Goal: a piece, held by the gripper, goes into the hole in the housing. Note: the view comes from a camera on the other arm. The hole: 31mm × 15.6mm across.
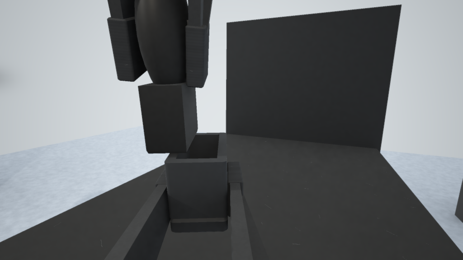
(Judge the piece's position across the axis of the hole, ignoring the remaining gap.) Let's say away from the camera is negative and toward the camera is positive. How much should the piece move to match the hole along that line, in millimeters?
+2.6 mm
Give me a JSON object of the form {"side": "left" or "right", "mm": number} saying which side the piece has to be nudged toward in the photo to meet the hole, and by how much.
{"side": "right", "mm": 10.5}
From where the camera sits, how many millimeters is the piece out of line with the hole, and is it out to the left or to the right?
10.5 mm, to the left
